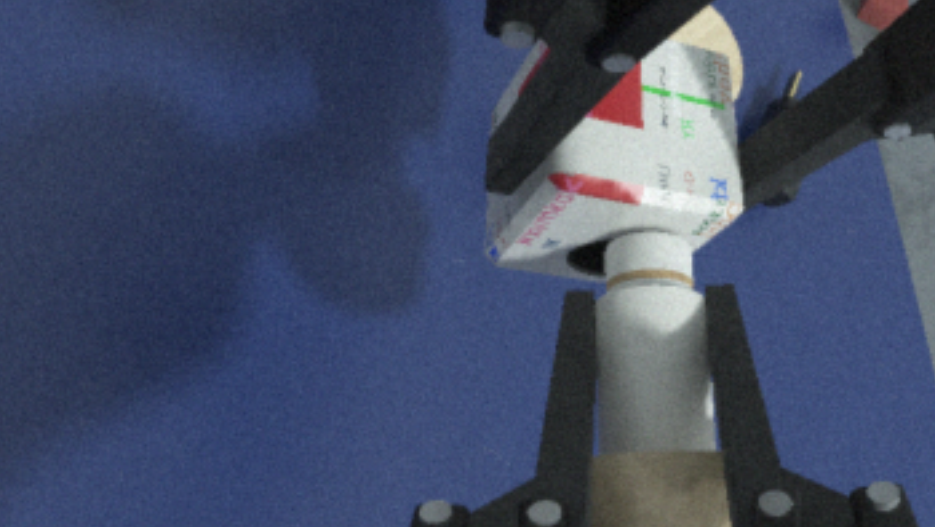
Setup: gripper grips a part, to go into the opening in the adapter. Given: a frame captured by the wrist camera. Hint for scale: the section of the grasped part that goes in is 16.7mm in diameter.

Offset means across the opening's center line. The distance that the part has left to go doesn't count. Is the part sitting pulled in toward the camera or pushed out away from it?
Pulled in toward the camera, 9.0 mm.

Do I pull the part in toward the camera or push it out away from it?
Push it out away from the camera, 9.0 mm.
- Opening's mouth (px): (615, 259)
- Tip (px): (647, 248)
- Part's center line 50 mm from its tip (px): (659, 504)
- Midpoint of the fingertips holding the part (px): (650, 311)
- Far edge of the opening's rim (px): (617, 276)
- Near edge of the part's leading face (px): (648, 231)
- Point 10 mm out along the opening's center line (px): (617, 305)
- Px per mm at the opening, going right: 4.9
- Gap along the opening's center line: 1.7 mm
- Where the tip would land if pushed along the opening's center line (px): (647, 240)
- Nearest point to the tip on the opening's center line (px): (616, 266)
